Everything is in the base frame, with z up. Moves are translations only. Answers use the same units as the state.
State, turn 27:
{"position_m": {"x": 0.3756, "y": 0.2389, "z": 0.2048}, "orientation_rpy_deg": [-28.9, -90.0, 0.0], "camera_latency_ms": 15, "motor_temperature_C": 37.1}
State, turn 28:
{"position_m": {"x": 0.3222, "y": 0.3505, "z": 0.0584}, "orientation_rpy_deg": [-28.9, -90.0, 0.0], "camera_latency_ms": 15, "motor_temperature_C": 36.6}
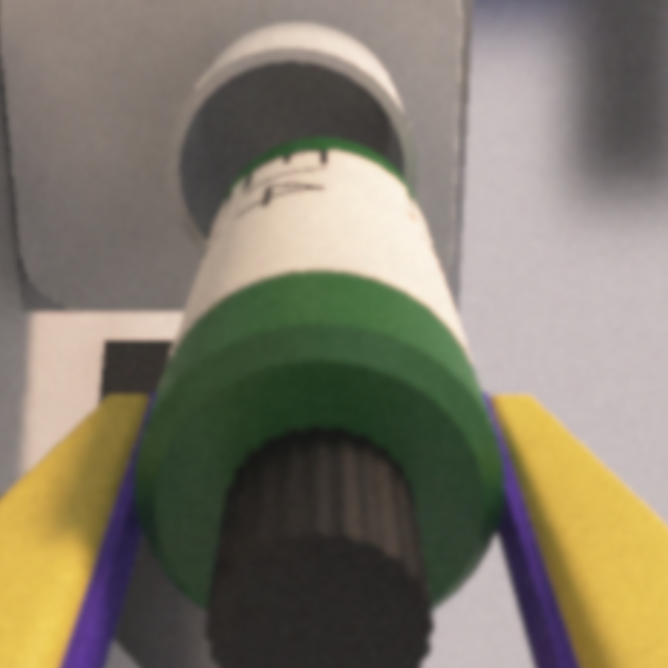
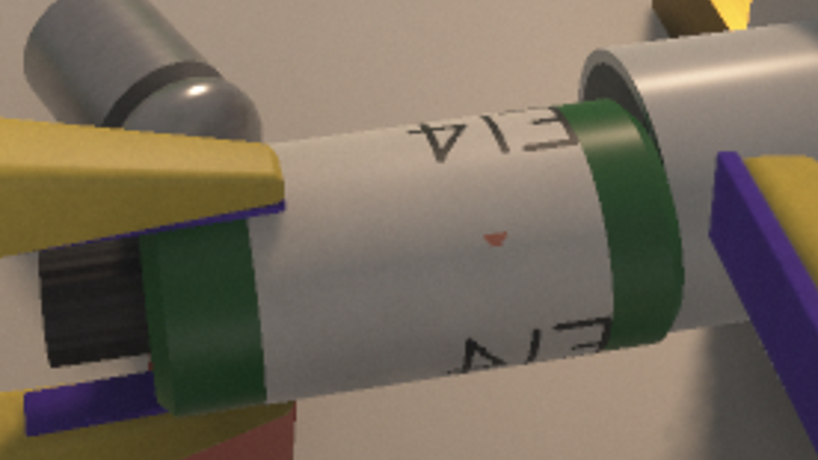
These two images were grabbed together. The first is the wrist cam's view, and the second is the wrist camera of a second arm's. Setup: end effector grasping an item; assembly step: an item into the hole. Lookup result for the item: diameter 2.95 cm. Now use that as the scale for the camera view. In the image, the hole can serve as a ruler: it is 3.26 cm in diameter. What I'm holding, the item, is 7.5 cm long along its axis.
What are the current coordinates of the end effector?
{"x": 0.3222, "y": 0.3505, "z": 0.0584}
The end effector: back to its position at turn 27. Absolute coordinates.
{"x": 0.3756, "y": 0.2389, "z": 0.2048}
